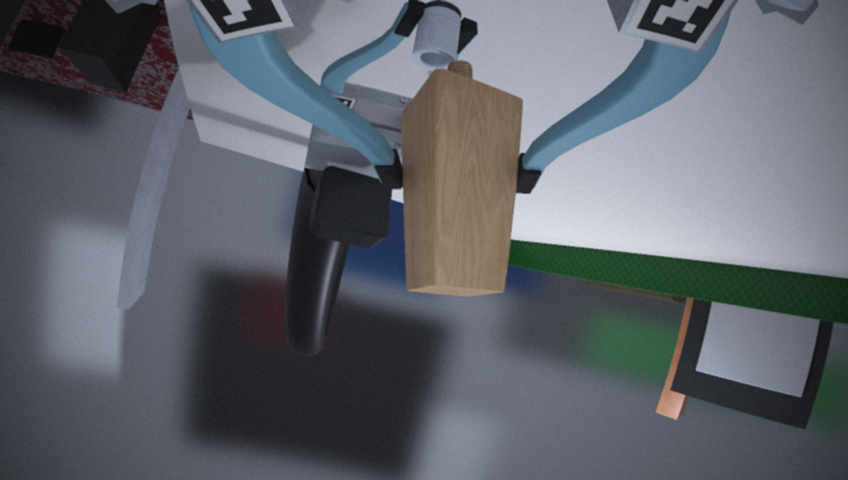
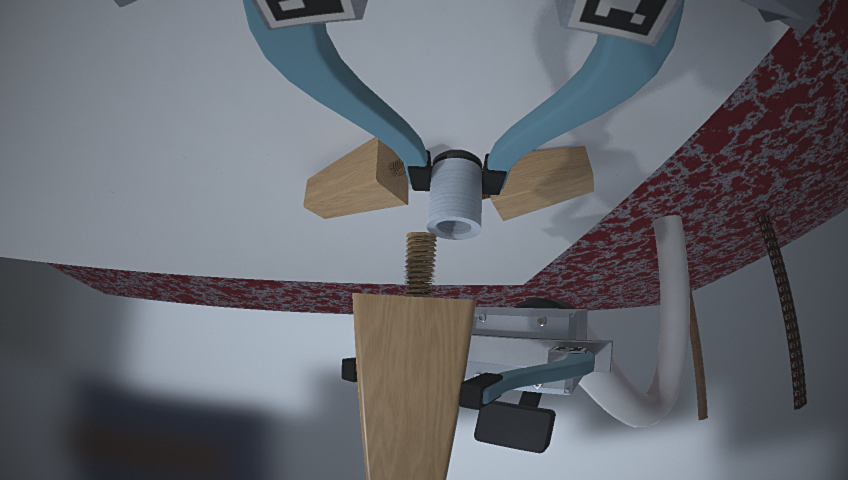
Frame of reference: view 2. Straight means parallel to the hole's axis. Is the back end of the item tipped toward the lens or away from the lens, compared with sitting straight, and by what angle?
Away from the lens, 13.4°

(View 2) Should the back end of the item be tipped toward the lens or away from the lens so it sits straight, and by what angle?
Toward the lens, 13.4°

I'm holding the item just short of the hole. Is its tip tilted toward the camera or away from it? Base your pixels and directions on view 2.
Toward the camera.

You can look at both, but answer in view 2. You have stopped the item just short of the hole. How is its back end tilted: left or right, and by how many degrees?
Right, 1.7°

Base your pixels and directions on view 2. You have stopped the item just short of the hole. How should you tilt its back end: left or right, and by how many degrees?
Left, 1.7°

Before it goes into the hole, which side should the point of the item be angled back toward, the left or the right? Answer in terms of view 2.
It should be angled back toward the right.

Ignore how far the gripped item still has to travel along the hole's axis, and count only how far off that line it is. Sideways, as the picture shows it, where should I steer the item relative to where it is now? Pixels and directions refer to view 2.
Further right

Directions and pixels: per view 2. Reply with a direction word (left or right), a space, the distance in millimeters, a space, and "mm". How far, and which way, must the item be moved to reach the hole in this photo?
right 9.8 mm

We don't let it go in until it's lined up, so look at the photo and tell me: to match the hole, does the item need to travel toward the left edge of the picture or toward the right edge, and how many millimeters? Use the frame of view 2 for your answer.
Toward the right edge, 9.8 mm

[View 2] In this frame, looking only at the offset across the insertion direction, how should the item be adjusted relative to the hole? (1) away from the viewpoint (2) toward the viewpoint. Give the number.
2

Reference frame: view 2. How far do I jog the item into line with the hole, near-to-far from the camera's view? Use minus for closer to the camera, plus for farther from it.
-3.5 mm

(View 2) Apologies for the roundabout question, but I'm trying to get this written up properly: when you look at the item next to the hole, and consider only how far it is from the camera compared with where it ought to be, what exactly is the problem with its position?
It's too far from the camera
